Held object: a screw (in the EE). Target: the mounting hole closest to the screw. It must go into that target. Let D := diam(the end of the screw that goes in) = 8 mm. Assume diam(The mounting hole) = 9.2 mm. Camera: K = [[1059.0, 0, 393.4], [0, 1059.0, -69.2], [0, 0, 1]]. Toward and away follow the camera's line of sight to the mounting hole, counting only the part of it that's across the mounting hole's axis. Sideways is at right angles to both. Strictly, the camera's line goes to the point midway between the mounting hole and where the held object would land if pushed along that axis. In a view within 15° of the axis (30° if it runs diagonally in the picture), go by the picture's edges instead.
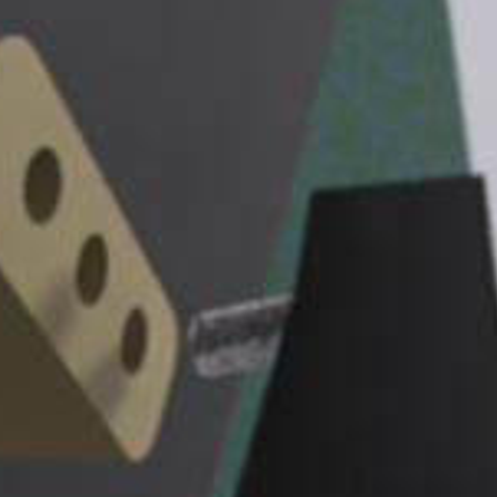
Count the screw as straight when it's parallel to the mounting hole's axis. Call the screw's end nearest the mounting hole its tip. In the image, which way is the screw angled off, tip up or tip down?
Tip down

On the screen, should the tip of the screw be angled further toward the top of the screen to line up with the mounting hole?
Yes

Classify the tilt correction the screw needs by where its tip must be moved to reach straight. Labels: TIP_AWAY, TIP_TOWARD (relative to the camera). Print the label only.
TIP_TOWARD

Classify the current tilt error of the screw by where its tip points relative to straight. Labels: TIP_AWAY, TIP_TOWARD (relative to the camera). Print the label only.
TIP_AWAY
